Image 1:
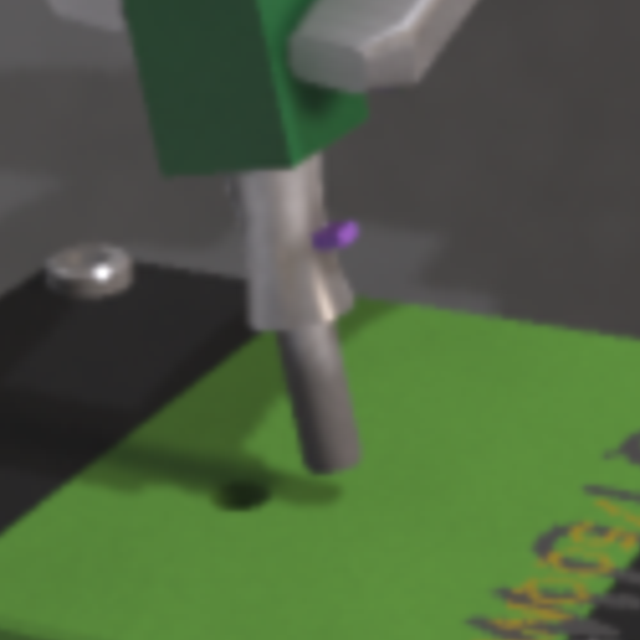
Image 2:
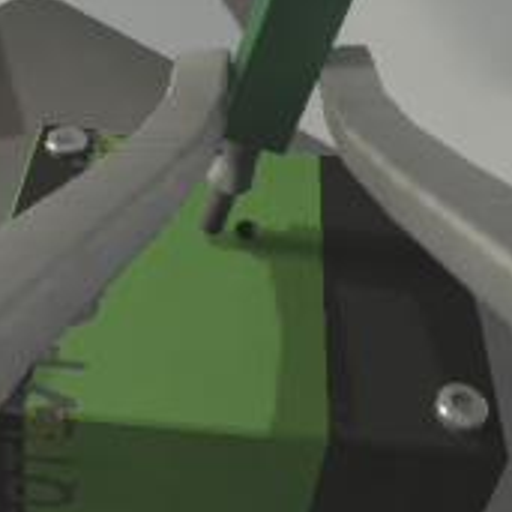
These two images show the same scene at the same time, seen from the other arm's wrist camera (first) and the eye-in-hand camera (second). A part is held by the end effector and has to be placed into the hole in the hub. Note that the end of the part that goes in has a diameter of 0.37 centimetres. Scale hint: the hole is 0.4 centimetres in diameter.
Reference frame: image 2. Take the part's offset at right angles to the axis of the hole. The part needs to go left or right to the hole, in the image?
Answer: Right
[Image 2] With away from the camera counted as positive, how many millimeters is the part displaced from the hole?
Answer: -3 mm
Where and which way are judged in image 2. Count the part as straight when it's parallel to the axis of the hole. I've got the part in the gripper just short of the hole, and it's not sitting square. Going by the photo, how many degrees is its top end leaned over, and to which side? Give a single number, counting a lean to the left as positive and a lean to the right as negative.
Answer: -10°
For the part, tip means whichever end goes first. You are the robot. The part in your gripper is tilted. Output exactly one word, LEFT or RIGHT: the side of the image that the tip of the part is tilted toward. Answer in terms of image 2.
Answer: LEFT
